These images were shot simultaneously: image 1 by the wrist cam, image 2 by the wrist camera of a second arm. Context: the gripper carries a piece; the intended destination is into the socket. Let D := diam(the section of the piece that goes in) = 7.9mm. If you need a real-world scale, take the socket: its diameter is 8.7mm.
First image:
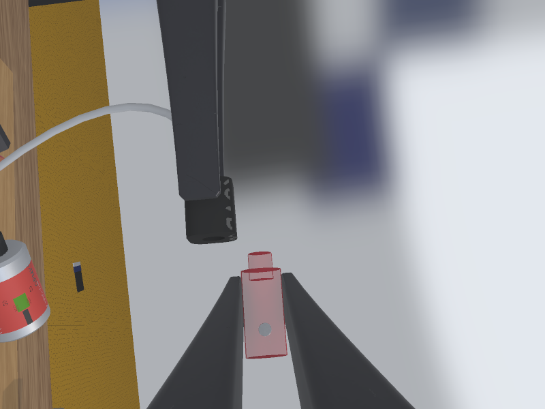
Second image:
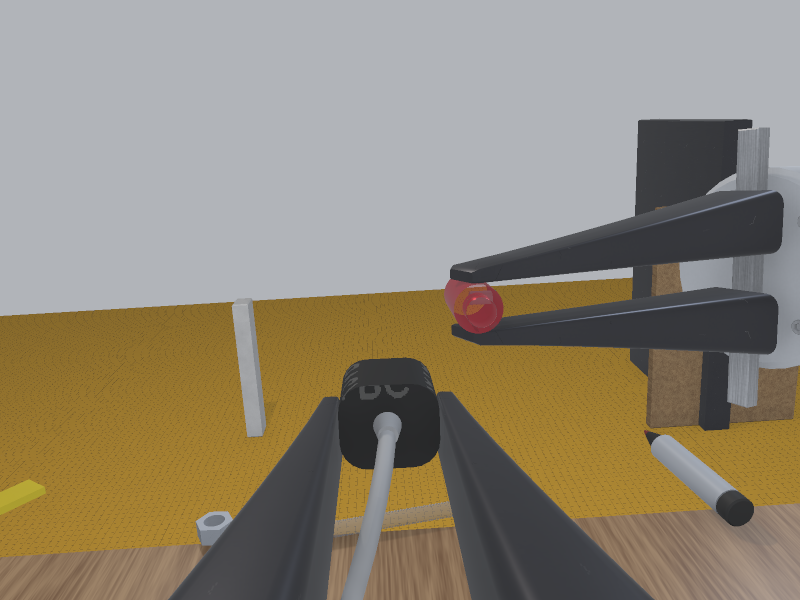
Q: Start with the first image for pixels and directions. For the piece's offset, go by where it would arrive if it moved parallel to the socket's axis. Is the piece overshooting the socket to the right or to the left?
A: right
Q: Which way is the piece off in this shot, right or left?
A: It's off to the right.
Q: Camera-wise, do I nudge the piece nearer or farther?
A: farther
